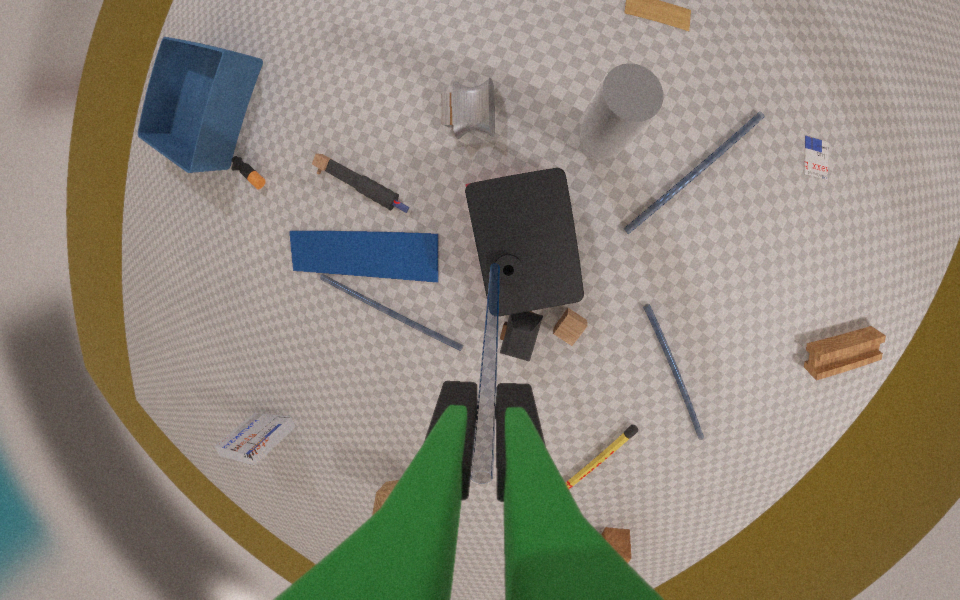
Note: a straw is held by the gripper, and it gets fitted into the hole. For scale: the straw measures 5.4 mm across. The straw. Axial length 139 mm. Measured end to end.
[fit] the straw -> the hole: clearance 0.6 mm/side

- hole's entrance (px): (508, 270)
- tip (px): (495, 267)
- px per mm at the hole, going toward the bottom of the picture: 1.7
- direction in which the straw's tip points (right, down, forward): [0.06, -0.43, 0.90]
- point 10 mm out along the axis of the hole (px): (508, 273)
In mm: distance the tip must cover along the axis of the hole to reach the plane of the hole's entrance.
Can't tell exactly when looking along the axis: roughly 0 to 18 mm. A look from the side would settle it.
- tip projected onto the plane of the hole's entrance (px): (495, 264)
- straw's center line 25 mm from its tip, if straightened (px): (494, 277)
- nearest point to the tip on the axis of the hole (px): (508, 273)
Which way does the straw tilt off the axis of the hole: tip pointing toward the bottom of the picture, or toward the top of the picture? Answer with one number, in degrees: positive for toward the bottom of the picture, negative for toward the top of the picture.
-9
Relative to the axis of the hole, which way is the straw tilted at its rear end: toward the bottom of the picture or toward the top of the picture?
down
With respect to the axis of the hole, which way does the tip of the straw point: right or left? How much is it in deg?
1 deg right
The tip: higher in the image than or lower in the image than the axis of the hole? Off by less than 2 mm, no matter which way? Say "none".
higher
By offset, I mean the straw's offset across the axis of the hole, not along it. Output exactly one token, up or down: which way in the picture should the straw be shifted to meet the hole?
down
